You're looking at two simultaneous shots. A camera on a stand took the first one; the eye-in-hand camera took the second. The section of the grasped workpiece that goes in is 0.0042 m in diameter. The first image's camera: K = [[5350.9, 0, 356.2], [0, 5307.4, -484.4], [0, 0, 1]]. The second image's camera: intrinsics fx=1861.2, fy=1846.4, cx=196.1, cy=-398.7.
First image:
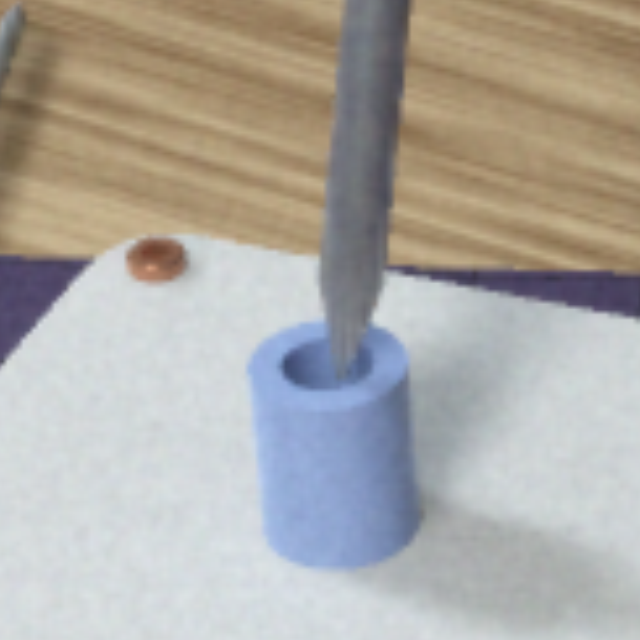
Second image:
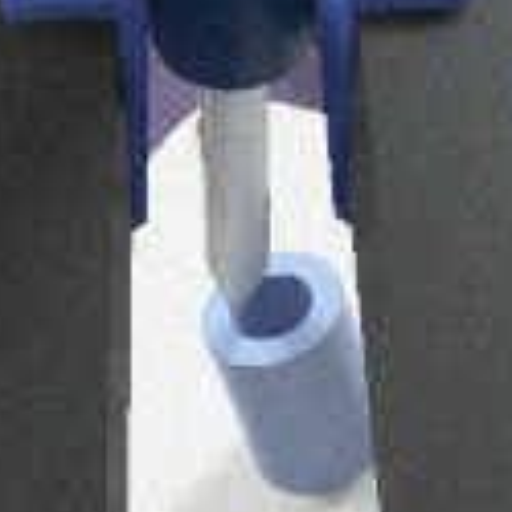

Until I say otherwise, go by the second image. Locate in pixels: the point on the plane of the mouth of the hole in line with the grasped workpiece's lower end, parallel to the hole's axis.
x=239, y=318
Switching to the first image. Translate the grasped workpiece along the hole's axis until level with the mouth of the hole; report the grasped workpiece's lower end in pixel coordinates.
x=342, y=382
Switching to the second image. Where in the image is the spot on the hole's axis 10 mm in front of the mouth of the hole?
x=228, y=193
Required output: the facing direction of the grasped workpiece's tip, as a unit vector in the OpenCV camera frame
[0.03, 0.81, 0.58]
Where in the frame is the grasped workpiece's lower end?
x=238, y=316
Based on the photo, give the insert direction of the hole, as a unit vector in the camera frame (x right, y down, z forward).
[0.30, 0.88, 0.37]
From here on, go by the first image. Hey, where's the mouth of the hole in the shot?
x=327, y=364
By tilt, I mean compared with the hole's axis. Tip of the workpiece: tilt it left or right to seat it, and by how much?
Right by 10°
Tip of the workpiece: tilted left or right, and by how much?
Left by 10°
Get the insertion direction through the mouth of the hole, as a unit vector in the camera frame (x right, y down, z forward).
[0.07, 0.90, 0.42]
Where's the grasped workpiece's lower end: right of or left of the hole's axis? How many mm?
Right, 1 mm
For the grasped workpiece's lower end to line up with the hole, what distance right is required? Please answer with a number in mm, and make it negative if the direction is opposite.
-1
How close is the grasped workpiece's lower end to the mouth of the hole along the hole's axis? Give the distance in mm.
0 mm
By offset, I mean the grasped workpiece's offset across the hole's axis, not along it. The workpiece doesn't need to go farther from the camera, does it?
Yes, it does.
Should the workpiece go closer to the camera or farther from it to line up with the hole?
Farther
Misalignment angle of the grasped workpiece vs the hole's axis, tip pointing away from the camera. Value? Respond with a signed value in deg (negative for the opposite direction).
-17
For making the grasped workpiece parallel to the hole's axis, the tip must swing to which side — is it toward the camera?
No
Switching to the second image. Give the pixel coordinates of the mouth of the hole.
x=271, y=306
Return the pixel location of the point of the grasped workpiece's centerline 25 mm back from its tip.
x=233, y=68
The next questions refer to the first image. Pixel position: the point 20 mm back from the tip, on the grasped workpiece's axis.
x=371, y=66
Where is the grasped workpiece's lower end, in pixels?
x=341, y=378
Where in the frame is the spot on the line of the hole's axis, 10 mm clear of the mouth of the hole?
x=315, y=229
